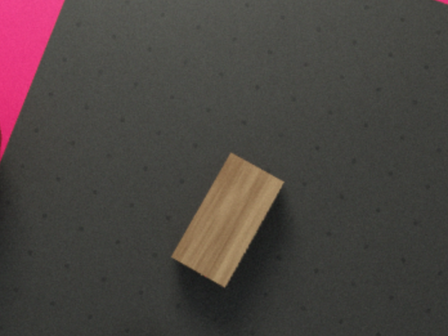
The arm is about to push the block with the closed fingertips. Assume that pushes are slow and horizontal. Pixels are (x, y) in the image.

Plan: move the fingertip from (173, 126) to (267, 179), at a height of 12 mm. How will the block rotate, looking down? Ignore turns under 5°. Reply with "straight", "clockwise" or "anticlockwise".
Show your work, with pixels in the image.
In the image, it goes mostly right.
The center of mass is at (228, 220).
The push's line passes above the center of mass.
Pushing right, above the center of mass, turns it clockwise.
Answer: clockwise
